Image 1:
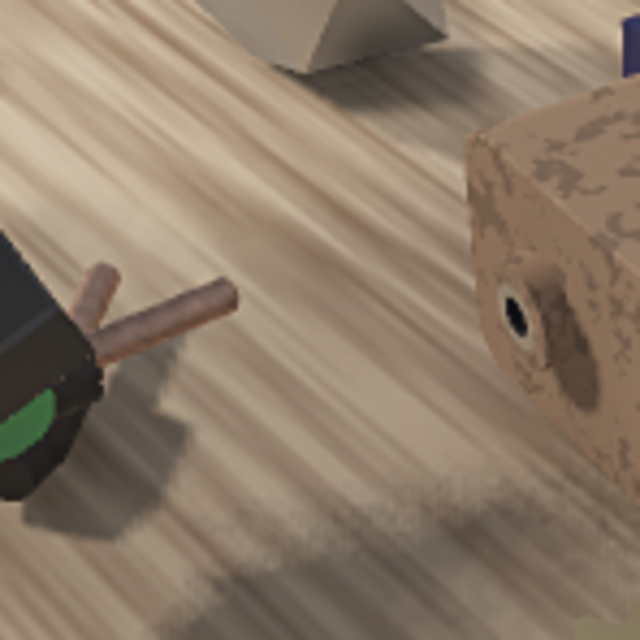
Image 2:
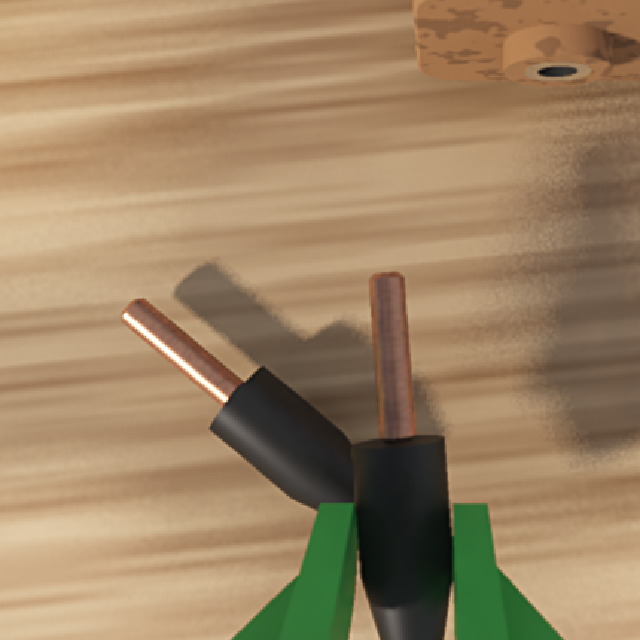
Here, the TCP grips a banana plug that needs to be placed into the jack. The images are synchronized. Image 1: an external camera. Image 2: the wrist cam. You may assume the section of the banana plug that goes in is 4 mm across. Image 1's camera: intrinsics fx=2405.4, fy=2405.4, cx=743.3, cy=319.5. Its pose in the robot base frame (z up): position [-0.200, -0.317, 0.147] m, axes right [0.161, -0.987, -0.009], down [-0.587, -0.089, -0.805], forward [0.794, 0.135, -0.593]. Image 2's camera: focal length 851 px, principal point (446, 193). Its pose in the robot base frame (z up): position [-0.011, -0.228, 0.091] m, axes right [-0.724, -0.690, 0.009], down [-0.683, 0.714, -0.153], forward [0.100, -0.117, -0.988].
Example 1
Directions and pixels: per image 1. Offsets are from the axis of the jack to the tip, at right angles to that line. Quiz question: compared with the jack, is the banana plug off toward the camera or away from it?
Away from it
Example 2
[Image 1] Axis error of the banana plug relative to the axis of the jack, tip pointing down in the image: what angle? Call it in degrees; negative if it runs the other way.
-3
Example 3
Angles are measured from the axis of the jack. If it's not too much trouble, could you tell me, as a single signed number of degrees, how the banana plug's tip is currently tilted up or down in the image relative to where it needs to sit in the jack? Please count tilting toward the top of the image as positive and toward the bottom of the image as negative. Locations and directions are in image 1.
+3°
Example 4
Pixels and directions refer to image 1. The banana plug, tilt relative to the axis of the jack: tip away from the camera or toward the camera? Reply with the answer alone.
Away
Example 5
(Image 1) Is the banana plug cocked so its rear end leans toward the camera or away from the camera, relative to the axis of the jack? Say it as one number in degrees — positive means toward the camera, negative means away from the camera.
4
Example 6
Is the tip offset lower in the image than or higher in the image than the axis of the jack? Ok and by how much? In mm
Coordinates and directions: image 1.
Higher, 13.2 mm
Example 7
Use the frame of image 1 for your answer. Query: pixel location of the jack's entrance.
(516, 317)
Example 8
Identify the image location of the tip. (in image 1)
(233, 292)
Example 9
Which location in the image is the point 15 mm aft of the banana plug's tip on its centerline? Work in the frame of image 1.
(105, 345)
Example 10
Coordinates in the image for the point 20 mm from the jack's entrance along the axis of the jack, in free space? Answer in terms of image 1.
(347, 383)
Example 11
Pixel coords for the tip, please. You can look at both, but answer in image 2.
(386, 273)
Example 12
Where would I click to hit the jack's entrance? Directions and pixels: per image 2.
(557, 71)
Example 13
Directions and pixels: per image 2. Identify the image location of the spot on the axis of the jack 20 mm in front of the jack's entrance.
(561, 243)
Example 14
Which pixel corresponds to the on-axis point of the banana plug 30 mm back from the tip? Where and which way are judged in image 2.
(406, 559)
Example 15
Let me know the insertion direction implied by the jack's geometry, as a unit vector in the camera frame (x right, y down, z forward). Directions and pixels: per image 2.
[0.00, -0.99, 0.15]
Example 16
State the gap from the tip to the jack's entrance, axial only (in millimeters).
23.5 mm
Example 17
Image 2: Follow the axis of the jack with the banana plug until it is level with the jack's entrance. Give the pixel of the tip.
(388, 67)
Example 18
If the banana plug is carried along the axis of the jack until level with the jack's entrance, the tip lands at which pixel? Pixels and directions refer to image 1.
(427, 221)
